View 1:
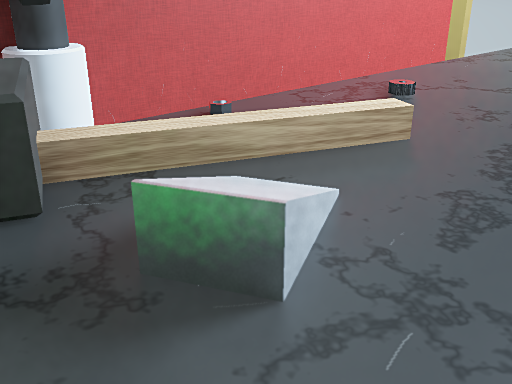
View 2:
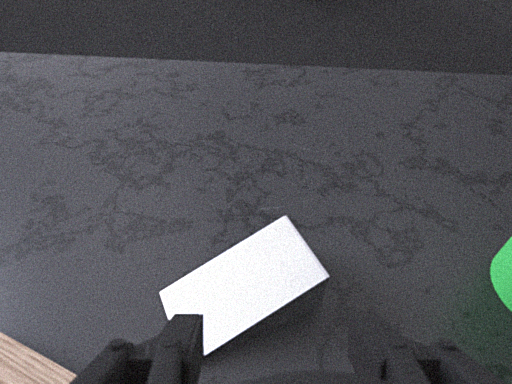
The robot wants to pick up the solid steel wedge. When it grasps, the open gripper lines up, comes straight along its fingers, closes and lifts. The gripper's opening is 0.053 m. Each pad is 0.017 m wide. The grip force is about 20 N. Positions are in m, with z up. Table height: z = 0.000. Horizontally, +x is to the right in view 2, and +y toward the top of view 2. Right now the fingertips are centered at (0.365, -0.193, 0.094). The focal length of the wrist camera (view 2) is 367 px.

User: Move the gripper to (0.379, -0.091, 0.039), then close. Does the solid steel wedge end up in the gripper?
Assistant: No.

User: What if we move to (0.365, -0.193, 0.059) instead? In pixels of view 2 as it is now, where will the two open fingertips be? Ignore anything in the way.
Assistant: (211, 369) and (332, 369)

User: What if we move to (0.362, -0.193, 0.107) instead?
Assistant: (194, 318) and (348, 318)
